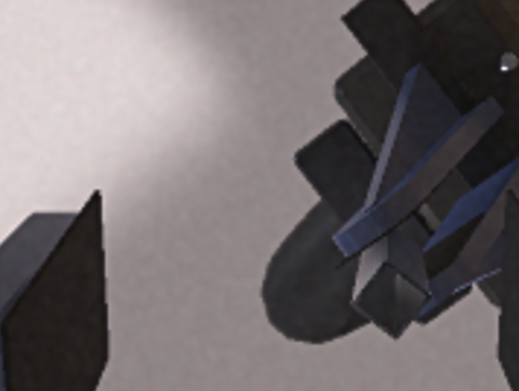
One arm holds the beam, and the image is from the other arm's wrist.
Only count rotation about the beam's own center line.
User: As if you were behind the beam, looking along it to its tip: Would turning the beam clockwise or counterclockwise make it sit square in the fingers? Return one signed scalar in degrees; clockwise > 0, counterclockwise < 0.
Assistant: -15
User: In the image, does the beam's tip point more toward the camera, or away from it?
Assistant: Toward
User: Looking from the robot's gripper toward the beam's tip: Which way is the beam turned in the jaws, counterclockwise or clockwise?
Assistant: Clockwise
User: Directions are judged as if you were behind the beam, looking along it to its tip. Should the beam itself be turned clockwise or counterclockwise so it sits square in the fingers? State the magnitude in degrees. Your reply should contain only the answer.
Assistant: Counterclockwise, 15°
